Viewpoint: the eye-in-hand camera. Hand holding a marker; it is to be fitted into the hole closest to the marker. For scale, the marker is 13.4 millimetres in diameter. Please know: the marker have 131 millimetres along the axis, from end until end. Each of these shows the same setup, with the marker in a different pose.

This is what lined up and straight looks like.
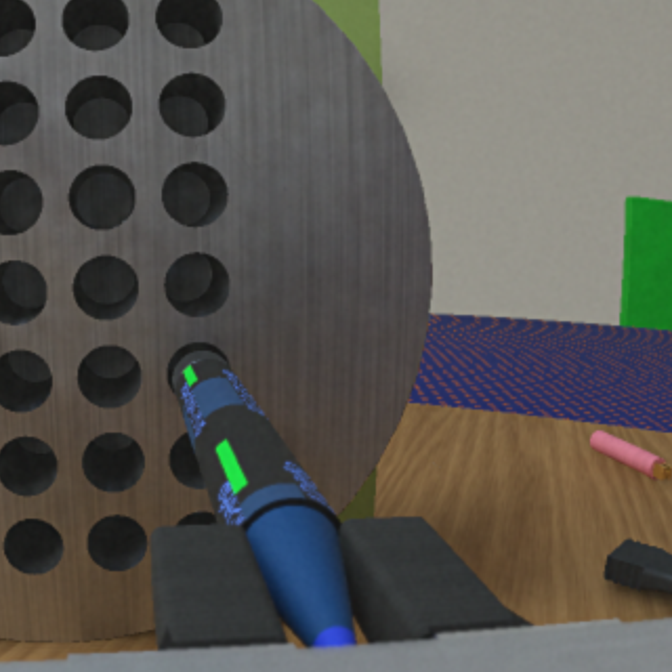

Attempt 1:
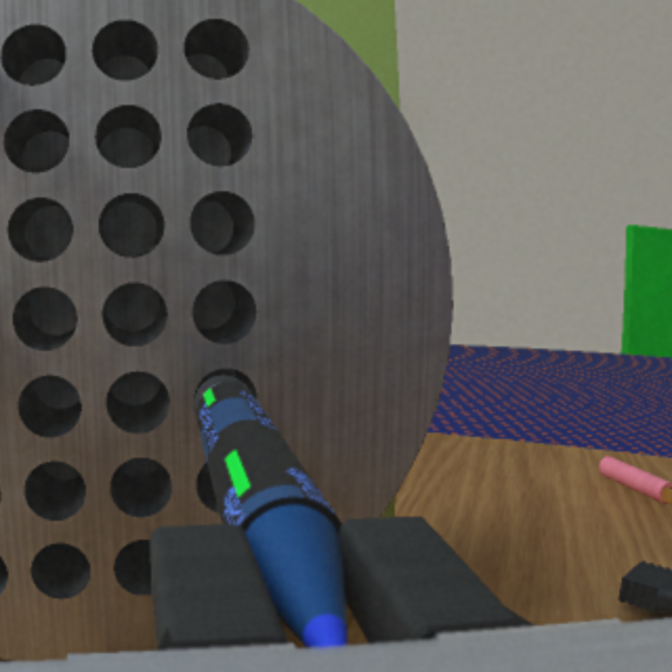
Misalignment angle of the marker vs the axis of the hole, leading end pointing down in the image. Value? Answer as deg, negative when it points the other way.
+1

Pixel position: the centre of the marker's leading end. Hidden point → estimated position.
(223, 403)

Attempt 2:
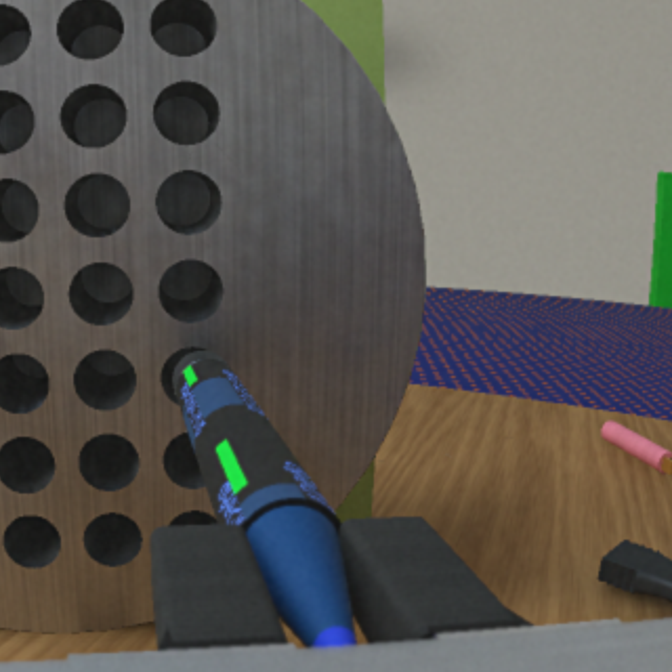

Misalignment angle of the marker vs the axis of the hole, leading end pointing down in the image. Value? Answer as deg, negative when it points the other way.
+3

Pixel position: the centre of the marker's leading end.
(201, 379)
